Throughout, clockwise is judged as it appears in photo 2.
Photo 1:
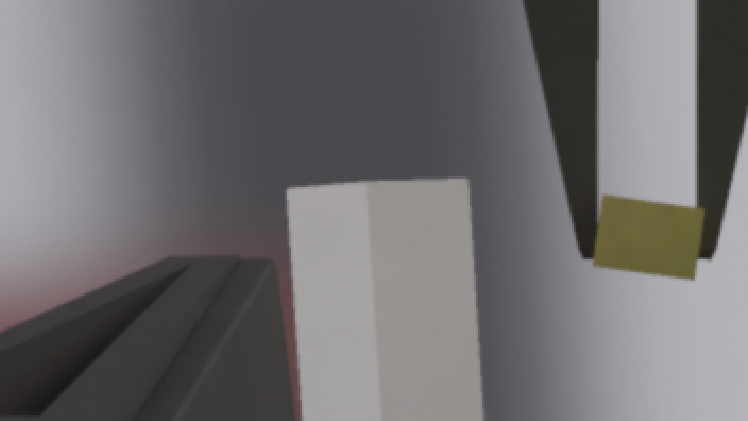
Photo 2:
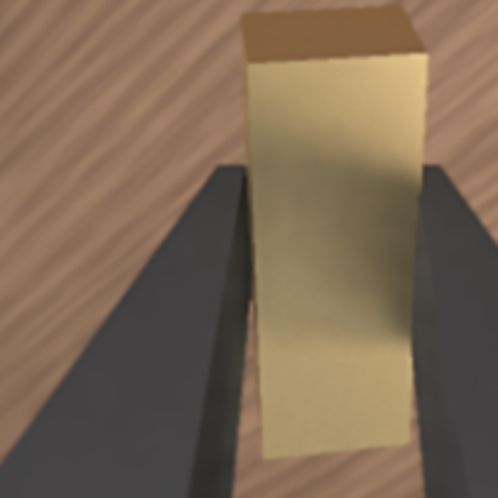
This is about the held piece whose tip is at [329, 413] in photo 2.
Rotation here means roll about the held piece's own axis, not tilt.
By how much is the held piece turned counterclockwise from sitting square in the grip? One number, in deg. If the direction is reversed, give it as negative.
+7.8
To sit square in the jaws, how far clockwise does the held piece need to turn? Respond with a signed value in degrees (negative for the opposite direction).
+7.8
